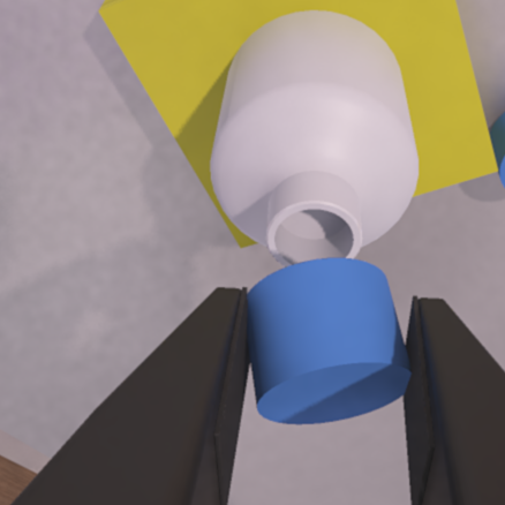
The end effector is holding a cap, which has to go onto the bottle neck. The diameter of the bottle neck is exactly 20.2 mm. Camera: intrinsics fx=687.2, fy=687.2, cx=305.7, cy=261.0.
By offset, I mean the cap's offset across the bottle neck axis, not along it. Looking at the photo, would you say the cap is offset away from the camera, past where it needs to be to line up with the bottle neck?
No
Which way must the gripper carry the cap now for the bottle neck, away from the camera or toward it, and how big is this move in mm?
Away from the camera, 9.0 mm.
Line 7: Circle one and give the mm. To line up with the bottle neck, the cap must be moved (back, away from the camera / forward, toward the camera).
Back, away from the camera, 9.0 mm
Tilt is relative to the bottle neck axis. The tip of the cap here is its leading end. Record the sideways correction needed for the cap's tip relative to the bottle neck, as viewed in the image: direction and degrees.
Right, 10°
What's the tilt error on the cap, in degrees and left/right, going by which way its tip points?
10° left
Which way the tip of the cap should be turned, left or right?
It should be turned to the right.
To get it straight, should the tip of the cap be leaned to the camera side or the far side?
Lean it 17° to the far side.
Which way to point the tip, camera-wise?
Away from the camera.
